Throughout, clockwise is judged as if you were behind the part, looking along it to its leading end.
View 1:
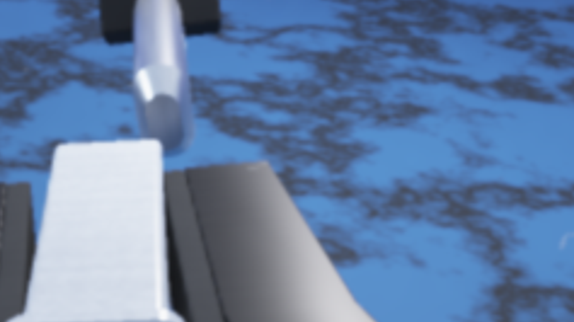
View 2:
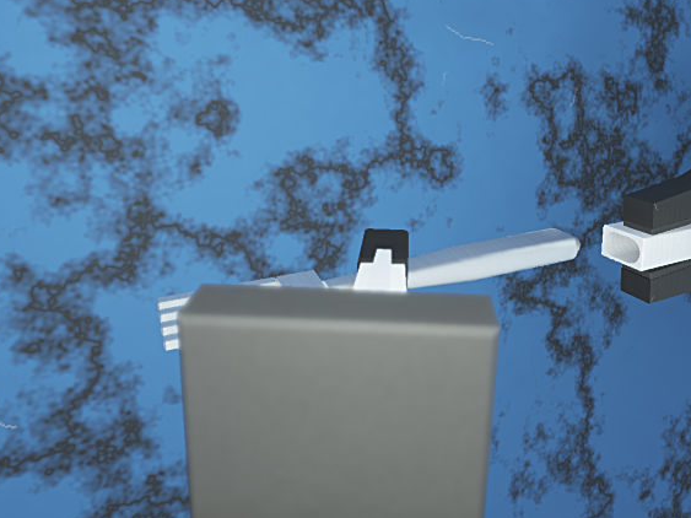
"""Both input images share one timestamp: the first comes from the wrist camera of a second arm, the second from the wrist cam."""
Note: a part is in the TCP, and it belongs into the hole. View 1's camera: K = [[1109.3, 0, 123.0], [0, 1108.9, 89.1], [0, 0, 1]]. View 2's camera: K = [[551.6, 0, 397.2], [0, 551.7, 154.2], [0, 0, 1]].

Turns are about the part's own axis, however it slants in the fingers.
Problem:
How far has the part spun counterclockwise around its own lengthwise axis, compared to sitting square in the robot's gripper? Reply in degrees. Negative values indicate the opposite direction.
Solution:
-3
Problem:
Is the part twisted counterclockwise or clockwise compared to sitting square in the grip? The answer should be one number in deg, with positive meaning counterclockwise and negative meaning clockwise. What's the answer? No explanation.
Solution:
-3
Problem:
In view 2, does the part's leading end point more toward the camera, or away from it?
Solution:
away
